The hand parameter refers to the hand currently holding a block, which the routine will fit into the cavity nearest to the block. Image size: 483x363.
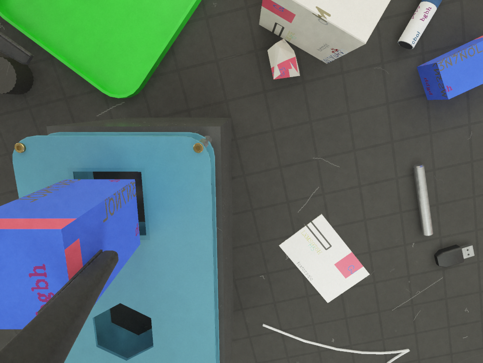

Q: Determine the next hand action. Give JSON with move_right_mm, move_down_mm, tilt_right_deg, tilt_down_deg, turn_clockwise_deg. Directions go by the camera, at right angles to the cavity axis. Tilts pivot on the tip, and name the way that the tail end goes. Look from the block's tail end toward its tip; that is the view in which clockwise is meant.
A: {"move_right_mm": -0.1, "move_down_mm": -1.4, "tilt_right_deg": 0, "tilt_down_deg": 0, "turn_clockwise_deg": 0}
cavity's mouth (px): (109, 204)
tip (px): (103, 212)
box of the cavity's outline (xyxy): [71, 171, 145, 236]
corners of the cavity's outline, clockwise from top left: (71, 171), (140, 172), (145, 236), (80, 236)
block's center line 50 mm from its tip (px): (35, 264)
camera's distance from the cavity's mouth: 17.0 cm
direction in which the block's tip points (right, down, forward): [0.00, -0.24, 0.97]
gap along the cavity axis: 7.2 mm
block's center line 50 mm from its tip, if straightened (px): (34, 264)
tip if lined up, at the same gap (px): (103, 209)
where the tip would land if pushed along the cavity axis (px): (110, 207)
